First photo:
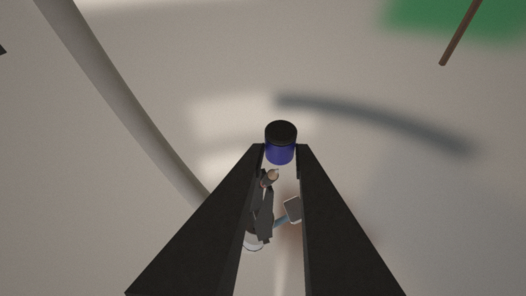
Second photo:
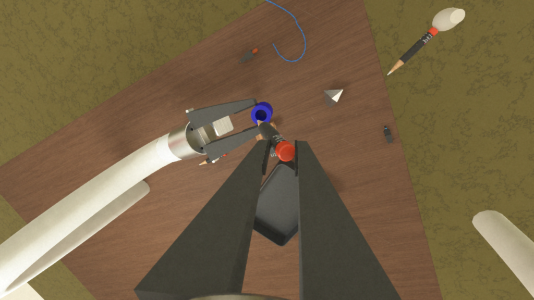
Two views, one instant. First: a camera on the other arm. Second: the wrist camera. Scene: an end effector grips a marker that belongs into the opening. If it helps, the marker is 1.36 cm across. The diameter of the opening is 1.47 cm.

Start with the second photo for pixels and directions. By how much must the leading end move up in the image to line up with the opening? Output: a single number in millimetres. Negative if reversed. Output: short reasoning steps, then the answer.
Leading end at (257,120), opening at (260,115)
Gap along the axis ≈ 25.6 mm
Pushed straight in, it lands at (260,115)
Its miss has a component of 0.2 px down in the image
Scale that way ≈ 0.8 px/mm
Offset = 0.2 / 0.8 = 0.2 mm
Answer: +0.2

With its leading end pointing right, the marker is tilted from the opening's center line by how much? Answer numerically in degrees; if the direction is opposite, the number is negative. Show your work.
Leading end at (257,120)
50 mm back along its center line: (270,134)
If it were straight, that would be at (249,133)
The difference has a component of 19.9 px right
At about 1.08 px/mm, that's 19.9 / 1.08 = 18.4 mm
Its back end leans asin(18.4 / 50) = 22° that way, so its leading end points left
Answer: -22

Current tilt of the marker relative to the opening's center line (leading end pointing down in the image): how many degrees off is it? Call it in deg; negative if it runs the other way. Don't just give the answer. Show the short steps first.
Leading end at (257,120)
50 mm back along its center line: (270,134)
If it were straight, that would be at (249,133)
The difference has a component of 1.2 px down in the image
At about 1.05 px/mm, that's 1.2 / 1.05 = 1.1 mm
Its back end leans asin(1.1 / 50) = 1° that way, so its leading end points up in the image
Answer: -1
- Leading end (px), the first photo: (278,169)
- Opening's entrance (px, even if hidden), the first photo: (279,153)
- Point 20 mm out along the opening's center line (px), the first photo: (278,166)
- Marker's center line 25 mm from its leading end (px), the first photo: (273,174)
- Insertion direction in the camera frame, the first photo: [-0.02, -0.61, -0.79]
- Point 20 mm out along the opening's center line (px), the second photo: (258,119)
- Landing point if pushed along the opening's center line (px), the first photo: (279,153)
